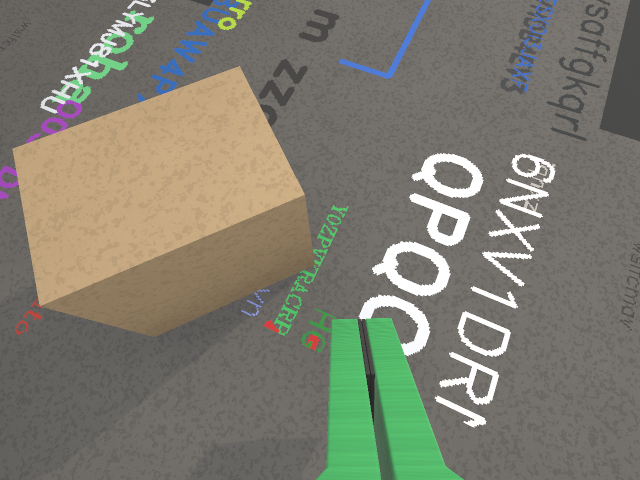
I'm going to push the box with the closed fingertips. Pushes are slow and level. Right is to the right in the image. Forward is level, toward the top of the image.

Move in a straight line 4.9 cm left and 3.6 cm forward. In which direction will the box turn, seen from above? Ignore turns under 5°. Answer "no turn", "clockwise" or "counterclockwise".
no turn

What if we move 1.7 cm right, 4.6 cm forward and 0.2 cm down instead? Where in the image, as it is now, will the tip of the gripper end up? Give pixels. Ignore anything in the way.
[401, 222]

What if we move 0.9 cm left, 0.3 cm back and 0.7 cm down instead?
[333, 358]

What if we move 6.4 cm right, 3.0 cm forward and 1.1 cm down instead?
[520, 269]

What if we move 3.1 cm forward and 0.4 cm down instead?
[357, 262]

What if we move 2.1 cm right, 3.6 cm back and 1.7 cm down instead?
[425, 460]

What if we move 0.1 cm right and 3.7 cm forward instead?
[359, 243]
